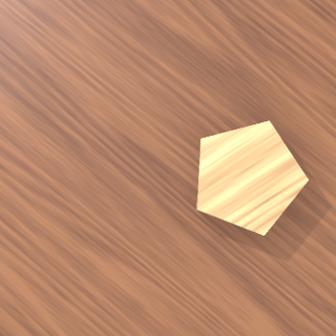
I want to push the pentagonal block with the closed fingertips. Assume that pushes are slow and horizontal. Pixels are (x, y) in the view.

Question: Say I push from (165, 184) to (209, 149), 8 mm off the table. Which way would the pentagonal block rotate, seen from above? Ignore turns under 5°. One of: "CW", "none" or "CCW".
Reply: CW
